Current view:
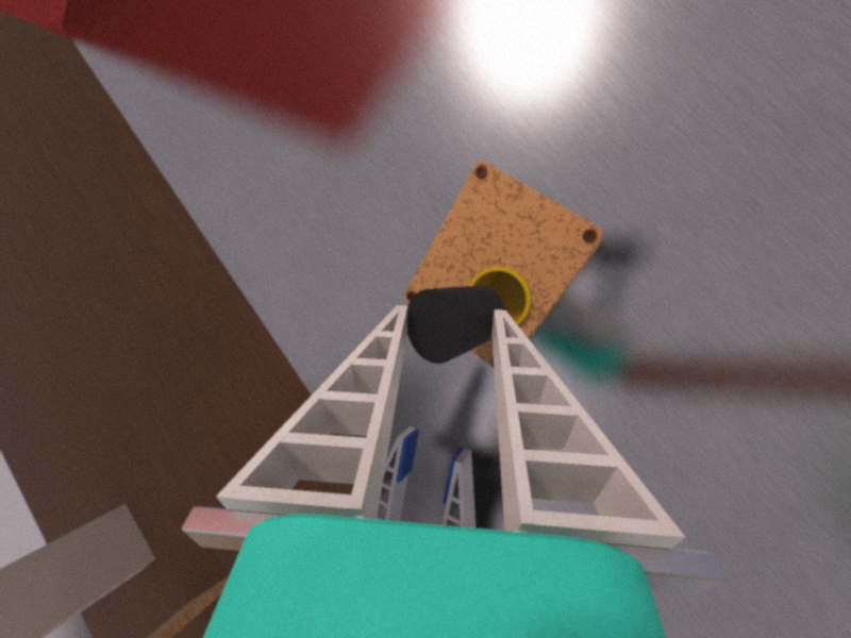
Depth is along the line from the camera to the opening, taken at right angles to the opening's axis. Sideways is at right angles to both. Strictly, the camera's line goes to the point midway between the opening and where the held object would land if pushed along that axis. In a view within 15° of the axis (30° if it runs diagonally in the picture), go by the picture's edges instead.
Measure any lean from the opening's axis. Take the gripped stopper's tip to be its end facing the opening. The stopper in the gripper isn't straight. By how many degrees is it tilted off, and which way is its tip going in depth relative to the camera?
16°, tip toward the camera

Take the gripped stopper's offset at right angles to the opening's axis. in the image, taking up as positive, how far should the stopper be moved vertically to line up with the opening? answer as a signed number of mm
+3.2 mm

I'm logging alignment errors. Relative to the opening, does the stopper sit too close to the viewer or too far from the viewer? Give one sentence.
It sits too far from the viewer.
